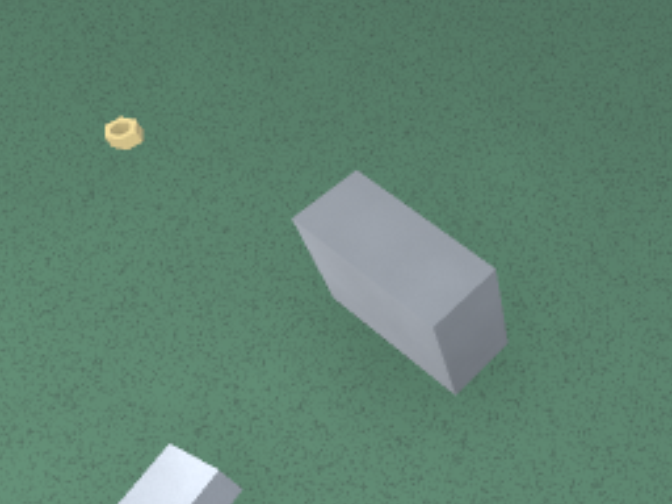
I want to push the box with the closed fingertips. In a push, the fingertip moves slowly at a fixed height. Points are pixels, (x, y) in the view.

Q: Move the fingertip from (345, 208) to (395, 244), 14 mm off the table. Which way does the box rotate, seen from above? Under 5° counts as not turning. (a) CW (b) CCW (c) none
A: a
